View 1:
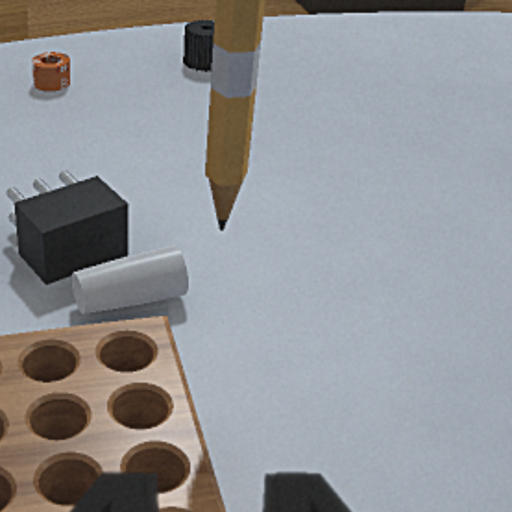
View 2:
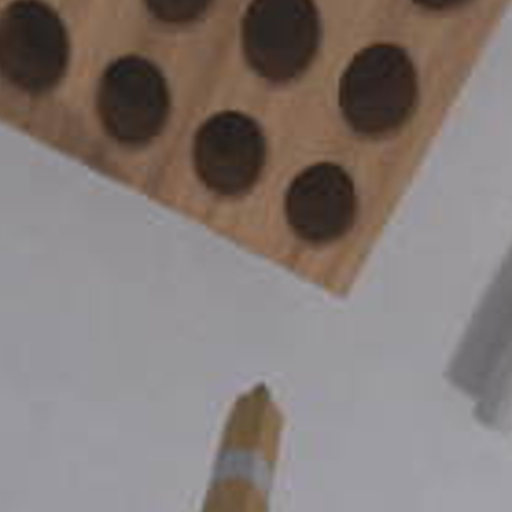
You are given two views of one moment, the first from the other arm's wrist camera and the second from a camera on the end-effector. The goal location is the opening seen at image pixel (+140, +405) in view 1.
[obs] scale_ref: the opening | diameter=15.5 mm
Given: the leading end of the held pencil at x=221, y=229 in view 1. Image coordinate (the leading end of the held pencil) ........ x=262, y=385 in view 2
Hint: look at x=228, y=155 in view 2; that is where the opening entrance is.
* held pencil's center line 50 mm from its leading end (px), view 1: x=235, y=67
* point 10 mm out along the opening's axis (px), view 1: x=140, y=378
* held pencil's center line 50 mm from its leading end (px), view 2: x=239, y=488
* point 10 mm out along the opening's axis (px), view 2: x=227, y=167
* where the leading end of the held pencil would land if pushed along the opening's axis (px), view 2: x=260, y=313
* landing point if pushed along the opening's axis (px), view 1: x=212, y=343

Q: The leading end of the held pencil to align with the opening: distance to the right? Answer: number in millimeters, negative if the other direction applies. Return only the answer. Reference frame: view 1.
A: -19.5

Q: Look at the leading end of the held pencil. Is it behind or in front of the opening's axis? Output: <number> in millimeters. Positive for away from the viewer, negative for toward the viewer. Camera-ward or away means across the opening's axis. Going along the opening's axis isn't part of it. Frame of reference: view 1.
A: 26.4

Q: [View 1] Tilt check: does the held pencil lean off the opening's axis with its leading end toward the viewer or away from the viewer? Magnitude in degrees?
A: away, 6 degrees
